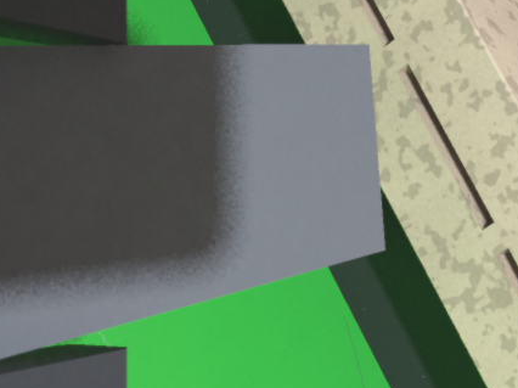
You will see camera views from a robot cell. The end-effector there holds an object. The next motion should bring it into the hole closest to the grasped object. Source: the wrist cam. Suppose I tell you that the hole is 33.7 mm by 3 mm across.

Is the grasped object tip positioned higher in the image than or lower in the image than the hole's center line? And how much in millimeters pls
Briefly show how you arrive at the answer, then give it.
Tip at (372, 148), hole at (444, 146)
Gap along the axis ≈ 22.7 mm
Pushed straight in, it lands at (445, 145)
Its miss has a component of 0.6 px up in the image
Scale that way ≈ 5.52 px/mm
Offset = 0.6 / 5.52 = 0.1 mm
Answer: Higher, 0.1 mm

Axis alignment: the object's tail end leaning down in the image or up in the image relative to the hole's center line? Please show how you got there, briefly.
Tip at (372, 148)
50 mm back along its center line: (98, 187)
If it were straight, that would be at (119, 158)
The difference has a component of 28.8 px down in the image
At about 8.53 px/mm, that's 28.8 / 8.53 = 3.4 mm
Its tail end leans asin(3.4 / 50) = 4° that way, so its tip points up in the image
Answer: Down

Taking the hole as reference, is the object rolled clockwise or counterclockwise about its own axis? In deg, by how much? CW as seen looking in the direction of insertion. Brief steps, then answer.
Across its tip, its midline runs from (363, 44) to (380, 249)
Matched to the hole, that would run from (324, 61) to (420, 237)
So it's rolled about 30° clockwise
Answer: Clockwise, 30°

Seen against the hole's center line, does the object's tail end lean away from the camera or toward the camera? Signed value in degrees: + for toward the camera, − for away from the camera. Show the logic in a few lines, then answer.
Tip at (372, 148)
50 mm back along its center line: (98, 187)
If it were straight, that would be at (119, 158)
The difference has a component of 24.6 px away from the camera
At about 6.34 px/mm, that's 24.6 / 6.34 = 3.9 mm
Its tail end leans asin(3.9 / 50) = 4° that way, so its tip points toward the camera
Answer: -4

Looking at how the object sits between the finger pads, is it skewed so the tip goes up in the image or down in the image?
Up
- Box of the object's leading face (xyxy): [357, 44, 386, 249]
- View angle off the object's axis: 40°
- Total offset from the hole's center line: 0.2 mm
